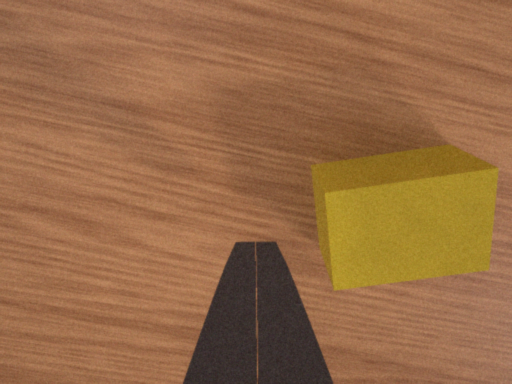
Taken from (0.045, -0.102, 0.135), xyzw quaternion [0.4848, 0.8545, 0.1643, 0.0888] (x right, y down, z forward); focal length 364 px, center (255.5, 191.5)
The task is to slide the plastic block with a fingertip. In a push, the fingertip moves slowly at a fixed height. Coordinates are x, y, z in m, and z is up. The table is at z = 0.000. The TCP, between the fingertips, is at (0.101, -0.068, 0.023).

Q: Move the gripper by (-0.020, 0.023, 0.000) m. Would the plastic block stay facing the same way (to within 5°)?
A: Yes.

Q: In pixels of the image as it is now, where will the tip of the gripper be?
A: (341, 234)

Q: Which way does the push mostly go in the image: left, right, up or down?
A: right

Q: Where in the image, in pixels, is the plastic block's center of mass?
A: (394, 214)
